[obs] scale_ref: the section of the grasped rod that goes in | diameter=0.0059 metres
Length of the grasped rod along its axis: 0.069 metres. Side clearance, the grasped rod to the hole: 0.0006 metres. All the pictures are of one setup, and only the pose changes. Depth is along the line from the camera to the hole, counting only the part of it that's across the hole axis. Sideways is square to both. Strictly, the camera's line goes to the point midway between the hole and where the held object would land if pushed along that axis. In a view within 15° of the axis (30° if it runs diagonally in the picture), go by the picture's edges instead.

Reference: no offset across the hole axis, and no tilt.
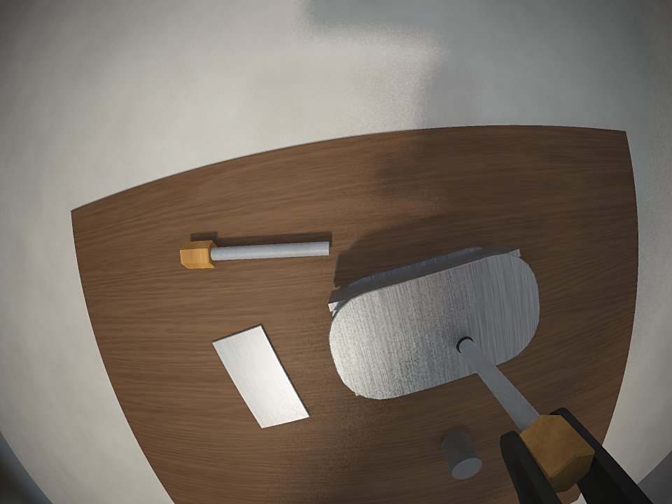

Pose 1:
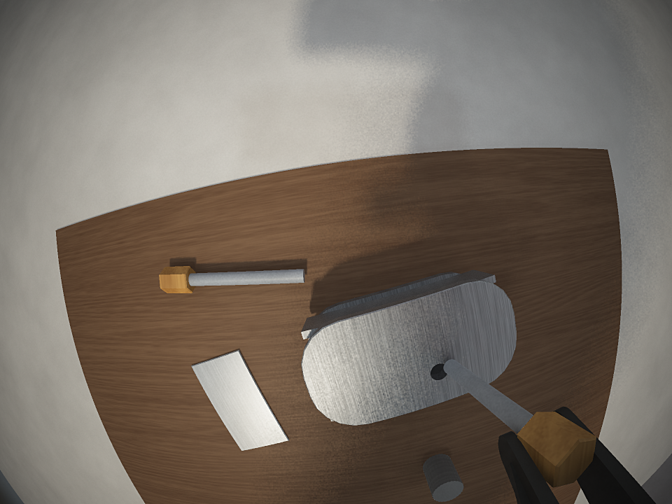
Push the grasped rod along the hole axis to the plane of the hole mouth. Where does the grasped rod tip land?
[450, 366]

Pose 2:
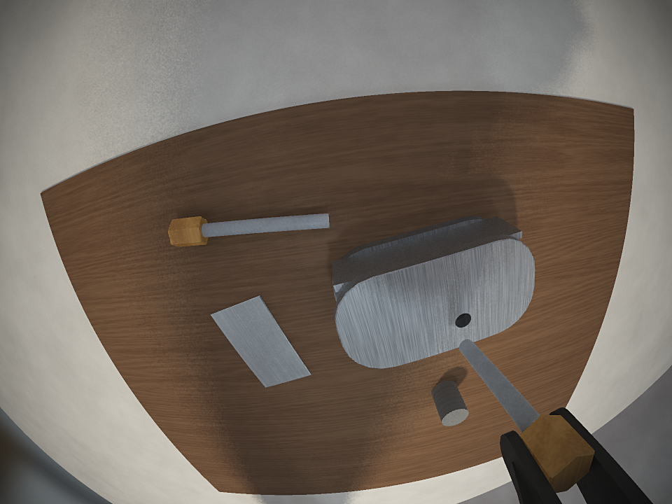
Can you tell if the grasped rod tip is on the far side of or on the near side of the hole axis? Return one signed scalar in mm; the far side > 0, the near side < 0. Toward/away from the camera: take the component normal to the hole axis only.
0.8
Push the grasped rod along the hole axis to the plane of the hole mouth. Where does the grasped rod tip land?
[455, 327]

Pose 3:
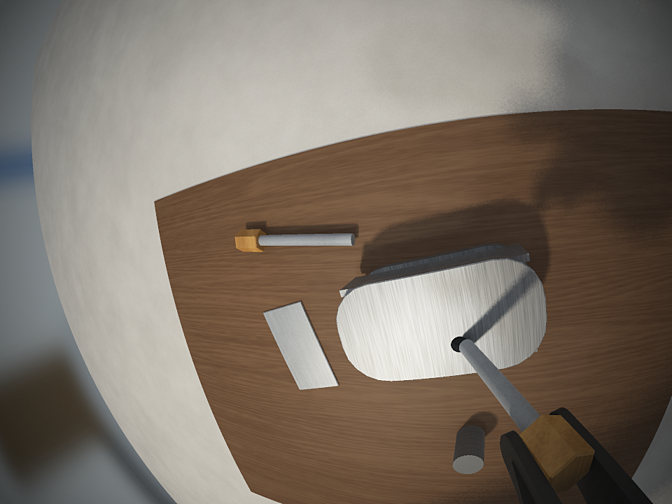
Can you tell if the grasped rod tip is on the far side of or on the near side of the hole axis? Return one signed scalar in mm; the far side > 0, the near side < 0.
-0.6
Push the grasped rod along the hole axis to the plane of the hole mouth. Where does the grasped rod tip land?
[466, 343]

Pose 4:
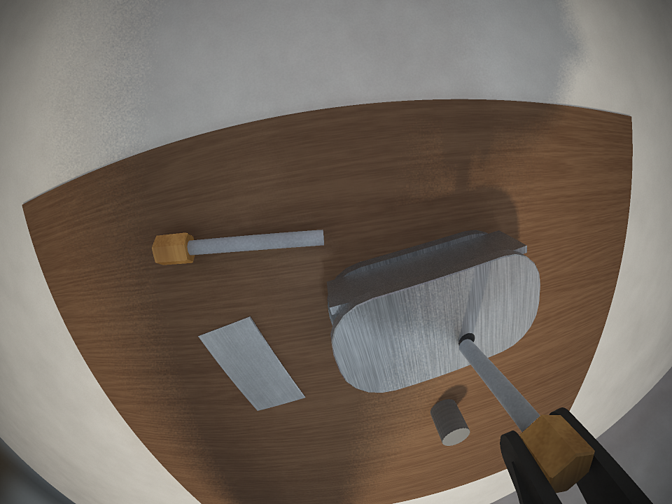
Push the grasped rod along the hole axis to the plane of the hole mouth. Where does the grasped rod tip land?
[463, 342]

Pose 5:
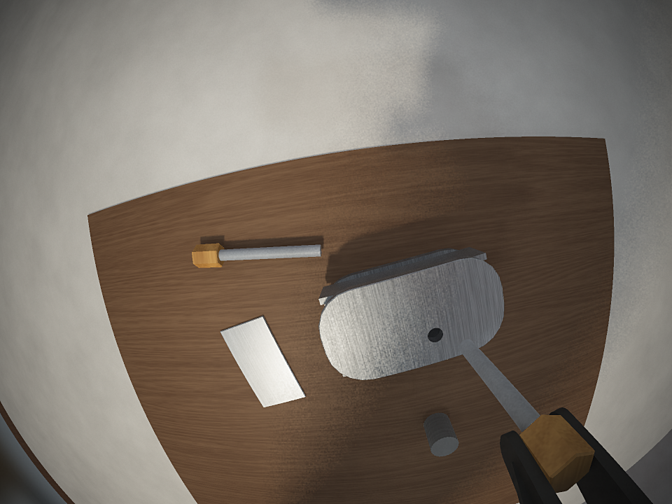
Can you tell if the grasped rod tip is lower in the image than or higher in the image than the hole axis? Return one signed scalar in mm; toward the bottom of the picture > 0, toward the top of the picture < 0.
-4.9
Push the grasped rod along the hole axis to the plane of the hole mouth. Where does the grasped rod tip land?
[449, 324]

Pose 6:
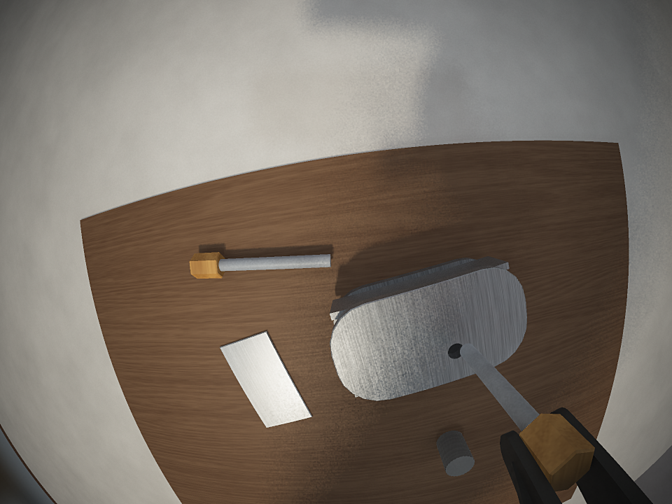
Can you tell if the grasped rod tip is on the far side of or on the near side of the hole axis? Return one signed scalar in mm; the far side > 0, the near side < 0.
-3.1
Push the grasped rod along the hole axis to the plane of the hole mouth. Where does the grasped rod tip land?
[458, 340]

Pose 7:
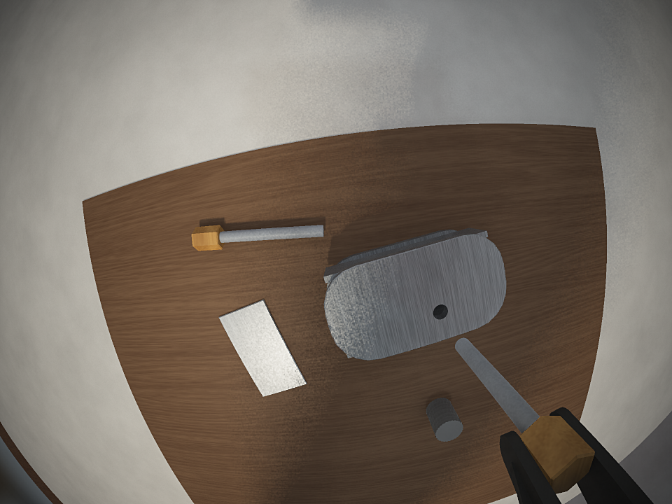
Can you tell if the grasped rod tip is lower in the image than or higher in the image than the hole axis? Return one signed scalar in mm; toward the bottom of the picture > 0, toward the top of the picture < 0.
4.3
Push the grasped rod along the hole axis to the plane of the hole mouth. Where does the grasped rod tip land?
[441, 320]
